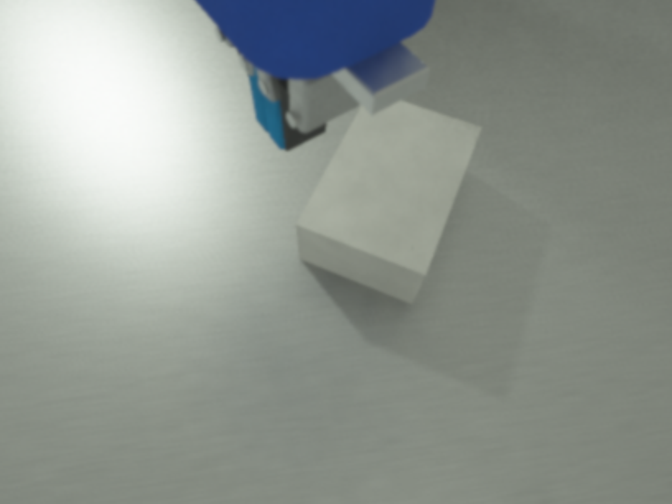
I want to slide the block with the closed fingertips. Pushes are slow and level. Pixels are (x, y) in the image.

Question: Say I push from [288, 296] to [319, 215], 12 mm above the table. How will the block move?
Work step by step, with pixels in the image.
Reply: In the image, it goes mostly up.
The center of mass is at [390, 193]. Projected to the push's height, it's at [388, 198].
The push's line passes left of the center of mass.
Pushing up, left of the center of mass, turns it clockwise.
Answer: It slides, and turns clockwise by about 25° (seen from above).
